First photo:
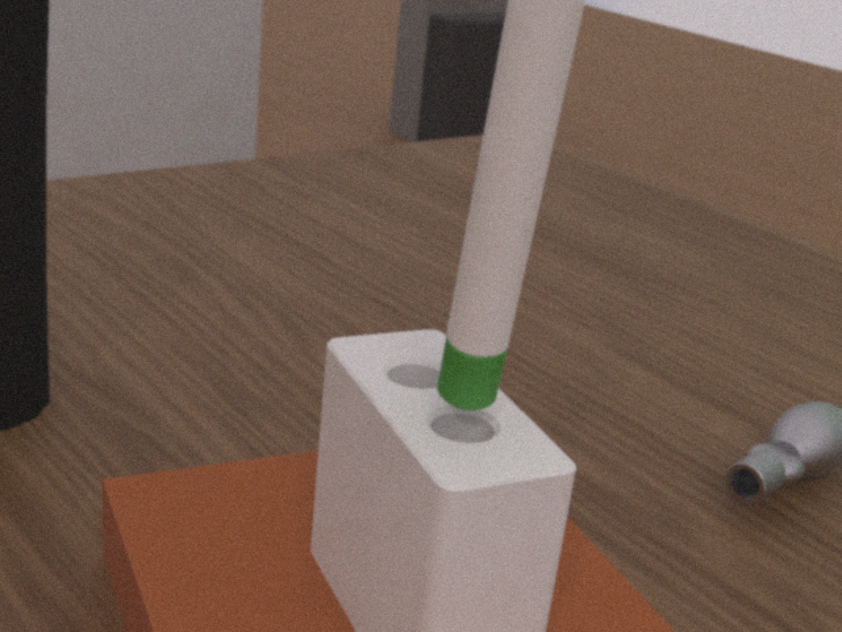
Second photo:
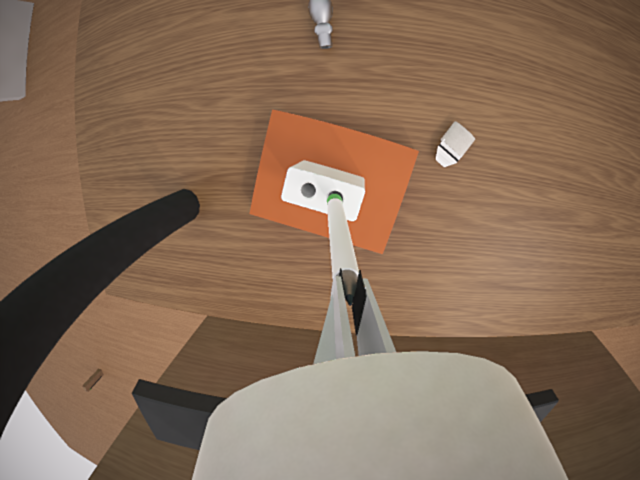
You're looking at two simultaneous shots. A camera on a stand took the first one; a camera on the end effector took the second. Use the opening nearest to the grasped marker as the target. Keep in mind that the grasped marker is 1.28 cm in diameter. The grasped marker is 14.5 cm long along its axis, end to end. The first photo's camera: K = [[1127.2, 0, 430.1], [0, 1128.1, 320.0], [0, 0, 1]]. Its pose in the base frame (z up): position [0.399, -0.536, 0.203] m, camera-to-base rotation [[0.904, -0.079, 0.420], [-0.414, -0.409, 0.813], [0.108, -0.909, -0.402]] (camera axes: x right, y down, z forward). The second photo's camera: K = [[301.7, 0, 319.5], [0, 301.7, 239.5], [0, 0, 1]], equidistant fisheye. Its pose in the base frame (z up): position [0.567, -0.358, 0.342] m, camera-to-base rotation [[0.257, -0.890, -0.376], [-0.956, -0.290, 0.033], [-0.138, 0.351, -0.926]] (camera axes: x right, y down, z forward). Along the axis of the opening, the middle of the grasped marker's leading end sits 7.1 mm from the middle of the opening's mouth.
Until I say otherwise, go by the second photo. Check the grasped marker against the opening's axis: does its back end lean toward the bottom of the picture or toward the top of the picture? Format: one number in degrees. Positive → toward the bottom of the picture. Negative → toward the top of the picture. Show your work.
Leading end at (334, 200)
50 mm back along its center line: (337, 221)
If it were straight, that would be at (327, 217)
The difference has a component of 4.5 px toward the bottom of the picture
At about 1.39 px/mm, that's 4.5 / 1.39 = 3.2 mm
Its back end leans asin(3.2 / 50) = 4° that way, so its leading end points toward the top of the picture
Answer: 4

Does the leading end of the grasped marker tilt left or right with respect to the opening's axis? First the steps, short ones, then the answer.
Leading end at (334, 200)
50 mm back along its center line: (337, 221)
If it were straight, that would be at (327, 217)
The difference has a component of 10.2 px right
At about 1.44 px/mm, that's 10.2 / 1.44 = 7.1 mm
Its back end leans asin(7.1 / 50) = 8° that way, so its leading end points left
Answer: Left
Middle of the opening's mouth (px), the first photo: (463, 423)
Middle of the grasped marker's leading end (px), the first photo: (466, 394)
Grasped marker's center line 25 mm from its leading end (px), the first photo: (486, 294)
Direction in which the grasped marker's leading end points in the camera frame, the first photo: [-0.15, 0.83, 0.53]
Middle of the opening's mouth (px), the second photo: (335, 198)
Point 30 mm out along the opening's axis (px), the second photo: (331, 207)
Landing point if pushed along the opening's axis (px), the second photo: (335, 198)
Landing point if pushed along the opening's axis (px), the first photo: (462, 423)
